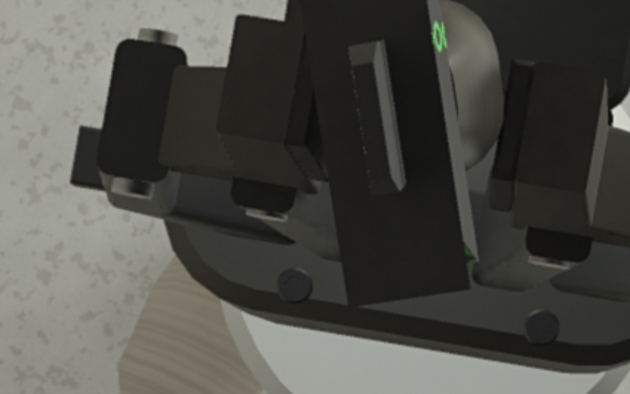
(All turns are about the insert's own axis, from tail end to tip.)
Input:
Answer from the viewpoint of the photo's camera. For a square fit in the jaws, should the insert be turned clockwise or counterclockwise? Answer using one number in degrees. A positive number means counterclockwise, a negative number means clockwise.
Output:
-18
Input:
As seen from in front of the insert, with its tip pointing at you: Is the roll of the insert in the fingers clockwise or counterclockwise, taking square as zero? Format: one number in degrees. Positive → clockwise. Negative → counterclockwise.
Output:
-18
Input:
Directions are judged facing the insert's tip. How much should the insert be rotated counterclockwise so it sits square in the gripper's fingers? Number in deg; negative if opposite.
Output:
-18
